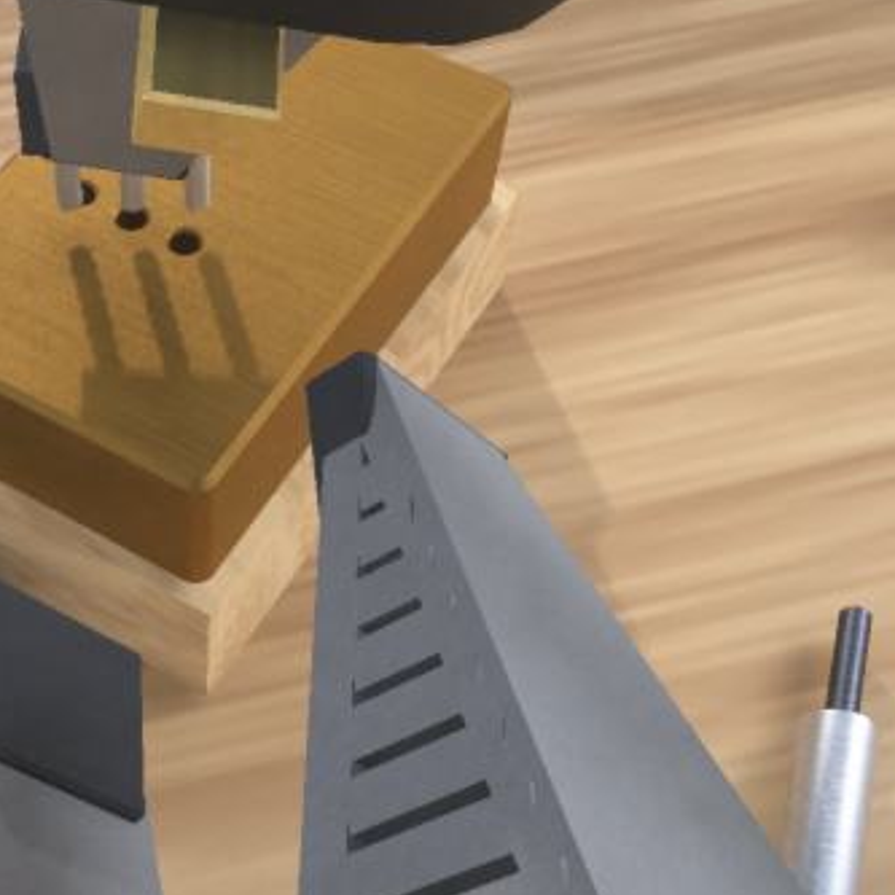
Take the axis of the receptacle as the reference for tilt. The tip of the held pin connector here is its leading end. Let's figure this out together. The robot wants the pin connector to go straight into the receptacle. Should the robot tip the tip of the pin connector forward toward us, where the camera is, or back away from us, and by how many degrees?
Back away from us, 3.6 degrees.
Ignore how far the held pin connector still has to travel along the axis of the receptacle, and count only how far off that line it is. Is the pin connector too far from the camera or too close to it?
Too close to the camera, by 1 mm.
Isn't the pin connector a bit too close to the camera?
Yes
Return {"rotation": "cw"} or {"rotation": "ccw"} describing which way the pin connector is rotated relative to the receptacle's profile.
{"rotation": "ccw"}
